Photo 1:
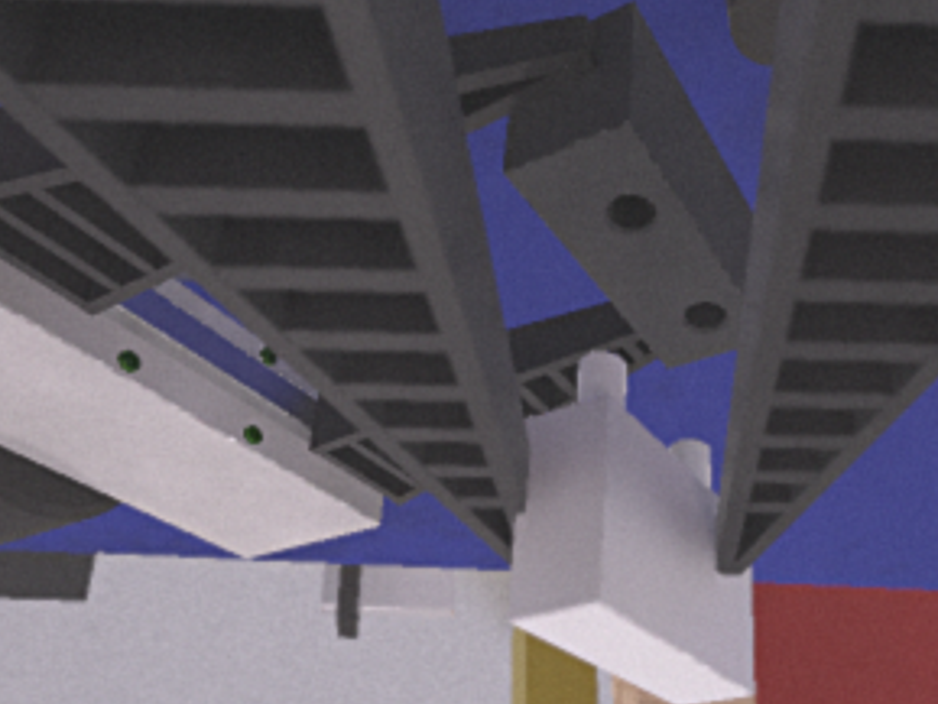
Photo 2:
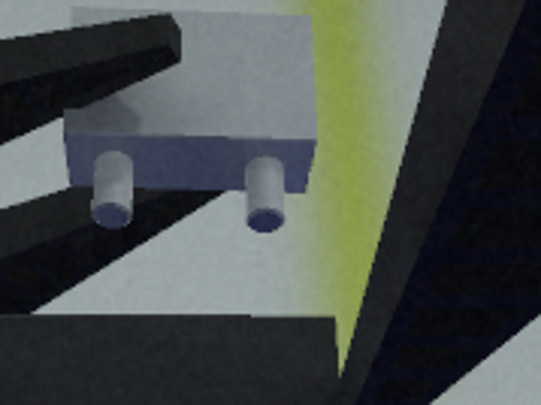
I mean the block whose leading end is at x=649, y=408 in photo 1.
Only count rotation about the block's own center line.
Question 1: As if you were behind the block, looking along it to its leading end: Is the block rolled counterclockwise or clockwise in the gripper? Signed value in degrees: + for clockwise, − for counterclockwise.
-30
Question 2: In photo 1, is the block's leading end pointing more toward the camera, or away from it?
away
